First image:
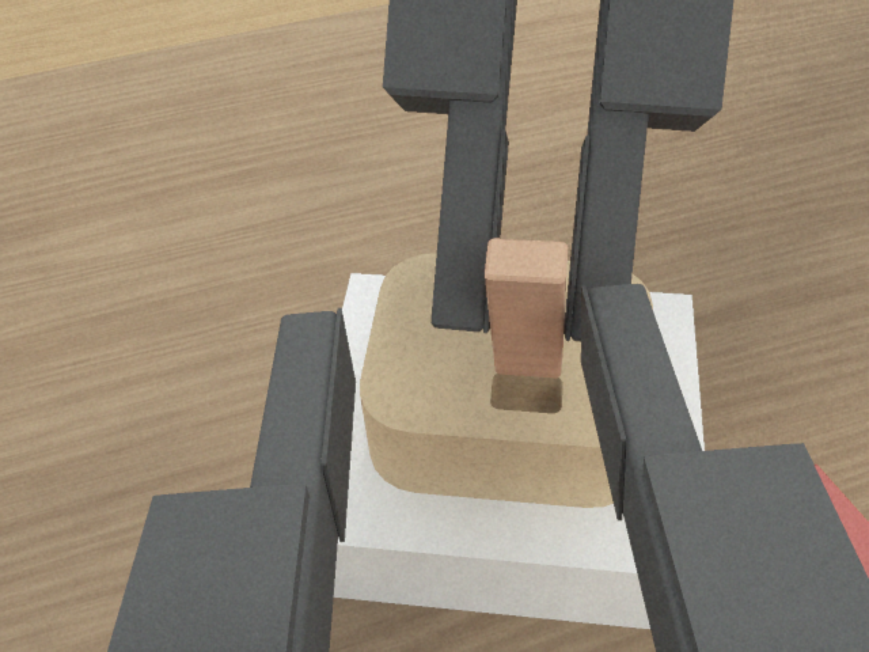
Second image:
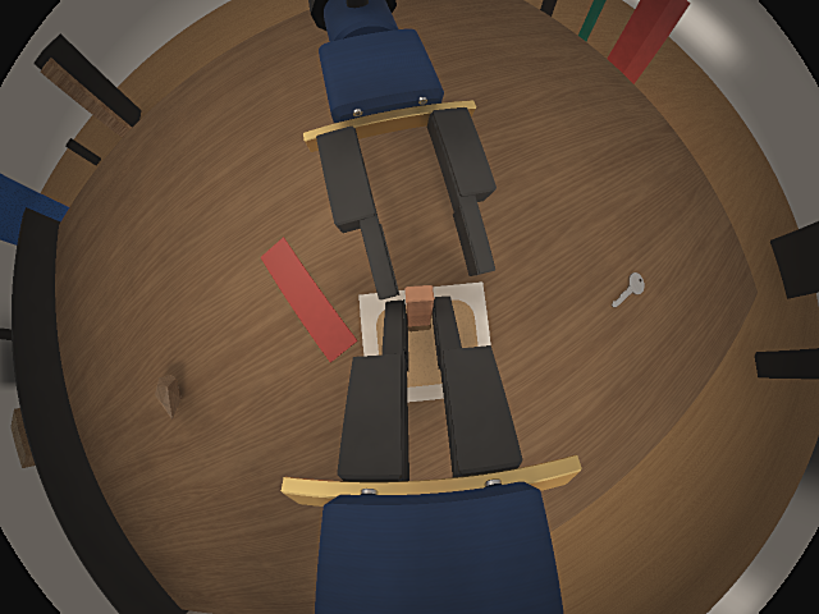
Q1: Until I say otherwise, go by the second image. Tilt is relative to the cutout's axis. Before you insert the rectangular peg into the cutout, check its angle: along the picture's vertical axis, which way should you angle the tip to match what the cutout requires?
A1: Up
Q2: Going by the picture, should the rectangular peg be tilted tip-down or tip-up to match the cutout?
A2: tip-up
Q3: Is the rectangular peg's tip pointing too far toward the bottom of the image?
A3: Yes
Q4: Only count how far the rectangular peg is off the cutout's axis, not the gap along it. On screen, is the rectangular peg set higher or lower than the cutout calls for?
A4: higher
